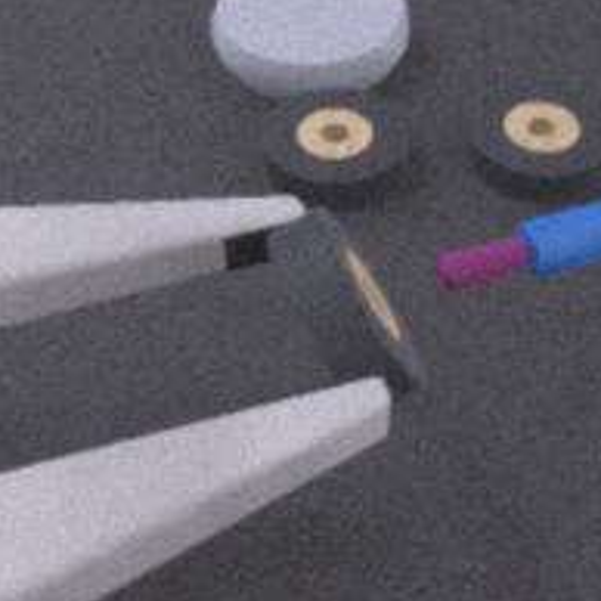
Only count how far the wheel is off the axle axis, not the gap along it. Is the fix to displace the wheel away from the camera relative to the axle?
Yes
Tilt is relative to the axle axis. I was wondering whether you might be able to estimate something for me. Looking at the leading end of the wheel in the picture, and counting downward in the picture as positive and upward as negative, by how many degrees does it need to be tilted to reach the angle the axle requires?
+15°
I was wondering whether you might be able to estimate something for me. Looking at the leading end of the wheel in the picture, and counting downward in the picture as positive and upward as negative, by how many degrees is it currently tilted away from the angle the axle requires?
-15°
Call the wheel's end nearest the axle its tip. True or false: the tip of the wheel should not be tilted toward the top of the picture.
True
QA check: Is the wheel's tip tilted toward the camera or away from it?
The tip is tilted 23° toward the camera.
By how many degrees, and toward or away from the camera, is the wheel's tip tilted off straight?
23 degrees, toward the camera.
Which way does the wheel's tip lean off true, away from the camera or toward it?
Toward
